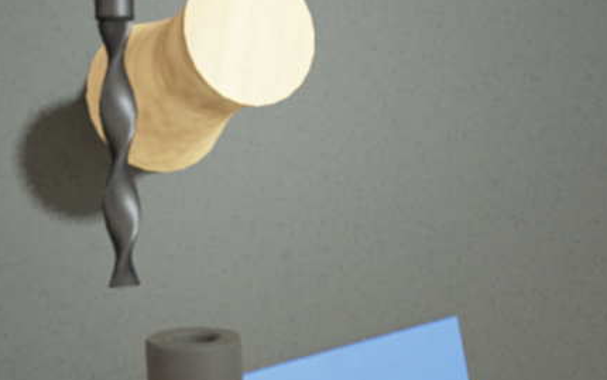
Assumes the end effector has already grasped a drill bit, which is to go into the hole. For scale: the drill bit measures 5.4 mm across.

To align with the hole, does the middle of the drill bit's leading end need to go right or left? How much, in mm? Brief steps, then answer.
Leading end at (124, 286), hole at (194, 337)
Gap along the axis ≈ 8.7 mm
Pushed straight in, it lands at (126, 345)
Its miss has a component of 67.4 px left
Scale that way ≈ 6.81 px/mm
Offset = 67.4 / 6.81 = 9.9 mm
Answer: 9.9 mm right

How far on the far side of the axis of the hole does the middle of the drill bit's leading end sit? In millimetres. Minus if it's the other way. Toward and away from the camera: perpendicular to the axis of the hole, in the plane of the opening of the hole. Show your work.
Leading end at (124, 286), hole at (194, 337)
Gap along the axis ≈ 8.7 mm
Pushed straight in, it lands at (126, 345)
Its miss has a component of 6.3 px toward the camera
Scale that way ≈ 1.57 px/mm
Offset = 6.3 / 1.57 = 4.0 mm
Answer: -4.0
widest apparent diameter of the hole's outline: 47 px
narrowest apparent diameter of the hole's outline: 11 px
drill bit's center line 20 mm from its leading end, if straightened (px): (118, 141)
